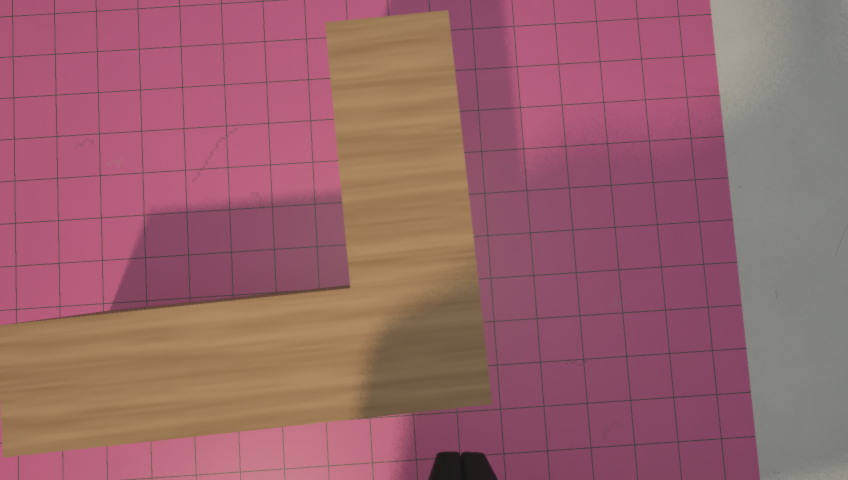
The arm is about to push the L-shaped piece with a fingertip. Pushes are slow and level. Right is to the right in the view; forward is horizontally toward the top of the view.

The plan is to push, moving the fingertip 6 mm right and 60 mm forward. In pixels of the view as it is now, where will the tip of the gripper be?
[481, 212]

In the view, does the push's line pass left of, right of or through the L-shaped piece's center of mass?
Right of it

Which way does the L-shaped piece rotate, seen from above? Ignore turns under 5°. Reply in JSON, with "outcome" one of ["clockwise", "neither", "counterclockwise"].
{"outcome": "counterclockwise"}
